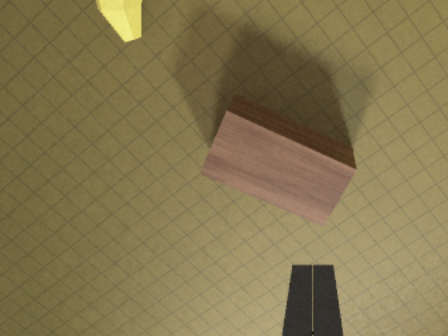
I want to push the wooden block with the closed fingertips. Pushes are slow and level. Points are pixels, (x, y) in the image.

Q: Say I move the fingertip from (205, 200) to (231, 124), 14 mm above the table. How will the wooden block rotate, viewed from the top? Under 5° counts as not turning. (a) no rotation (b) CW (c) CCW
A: b
